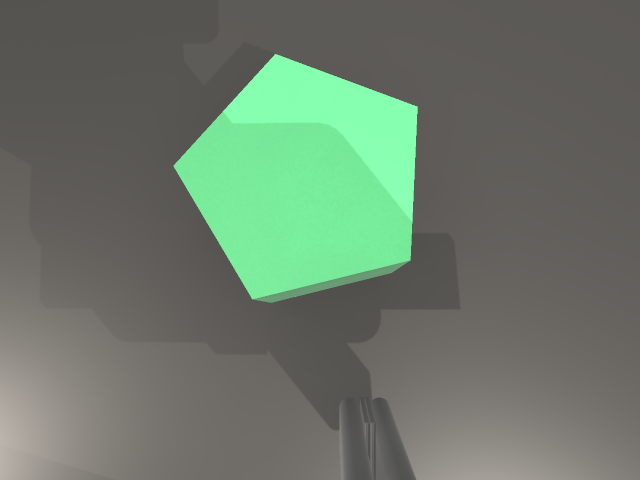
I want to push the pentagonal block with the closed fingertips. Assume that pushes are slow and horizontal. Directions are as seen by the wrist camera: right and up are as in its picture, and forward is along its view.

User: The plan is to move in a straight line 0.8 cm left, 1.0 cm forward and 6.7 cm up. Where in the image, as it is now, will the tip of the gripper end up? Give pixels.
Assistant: (335, 202)

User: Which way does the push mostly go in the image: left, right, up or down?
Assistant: up

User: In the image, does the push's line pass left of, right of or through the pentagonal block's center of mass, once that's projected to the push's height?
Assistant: Right of it

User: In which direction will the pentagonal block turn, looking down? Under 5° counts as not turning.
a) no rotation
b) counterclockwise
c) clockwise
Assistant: b
